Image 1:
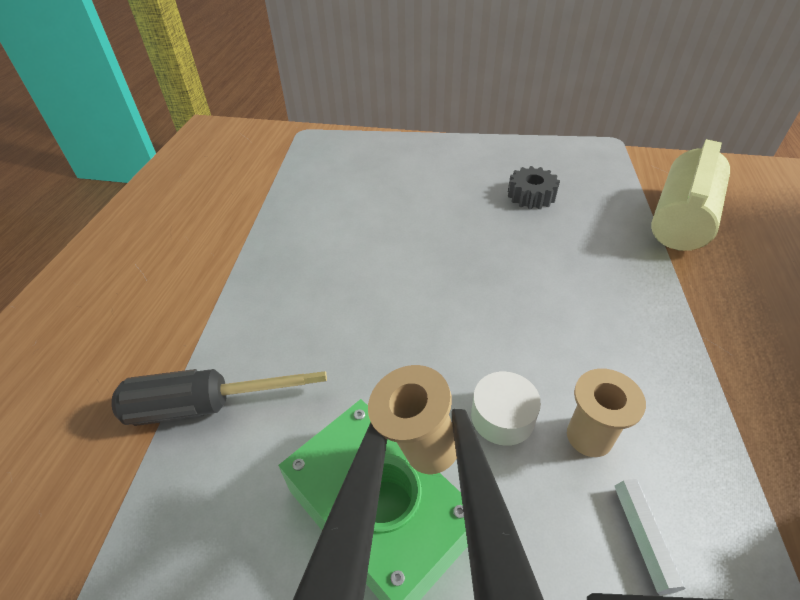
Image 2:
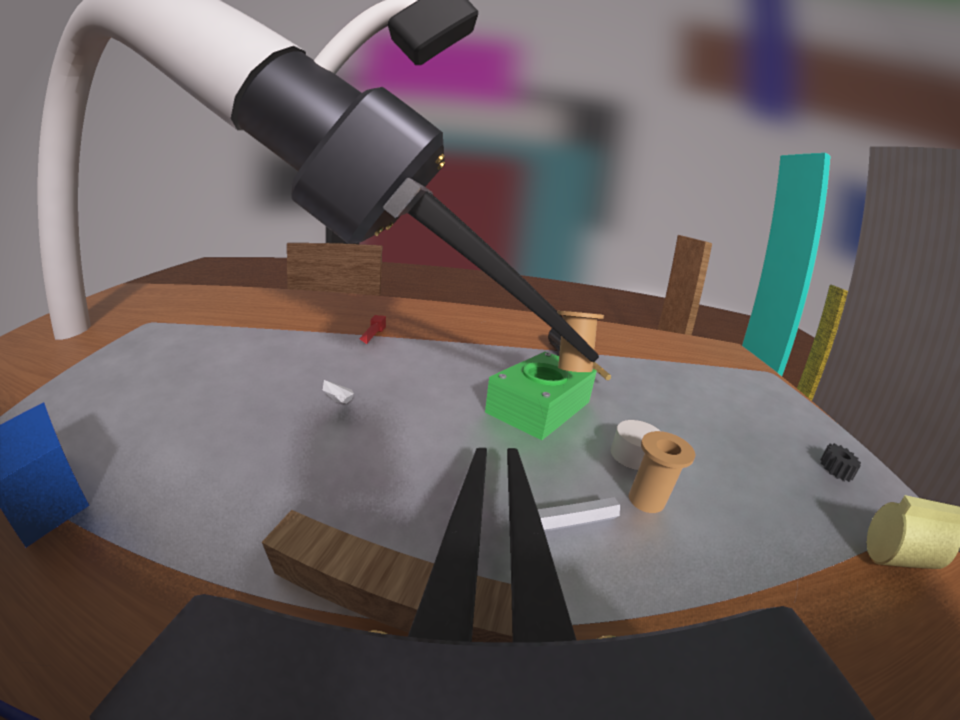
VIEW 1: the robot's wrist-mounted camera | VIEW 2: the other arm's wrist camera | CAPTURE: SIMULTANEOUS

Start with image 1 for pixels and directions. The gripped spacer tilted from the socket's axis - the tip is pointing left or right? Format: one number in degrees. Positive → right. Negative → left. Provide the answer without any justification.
15
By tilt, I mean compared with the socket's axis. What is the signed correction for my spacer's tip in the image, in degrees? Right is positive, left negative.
-15°
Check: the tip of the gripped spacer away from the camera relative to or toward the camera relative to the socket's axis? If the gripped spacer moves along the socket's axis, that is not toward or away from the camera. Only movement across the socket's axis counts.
Away
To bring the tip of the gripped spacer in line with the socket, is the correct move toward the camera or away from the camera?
Toward
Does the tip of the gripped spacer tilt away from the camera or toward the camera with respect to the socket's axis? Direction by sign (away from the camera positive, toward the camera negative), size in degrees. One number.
-1
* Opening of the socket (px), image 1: (381, 489)
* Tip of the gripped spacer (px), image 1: (432, 447)
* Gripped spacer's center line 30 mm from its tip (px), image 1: (409, 403)
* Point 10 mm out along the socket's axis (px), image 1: (380, 477)
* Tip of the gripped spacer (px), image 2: (575, 368)
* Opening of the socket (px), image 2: (546, 371)
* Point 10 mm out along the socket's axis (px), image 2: (548, 356)
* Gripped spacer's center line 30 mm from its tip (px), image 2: (580, 315)
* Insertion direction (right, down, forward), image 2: [-0.10, 0.91, 0.40]
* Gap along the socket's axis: 10.4 mm
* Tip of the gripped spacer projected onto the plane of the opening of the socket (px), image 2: (571, 385)
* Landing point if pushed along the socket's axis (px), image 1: (431, 461)
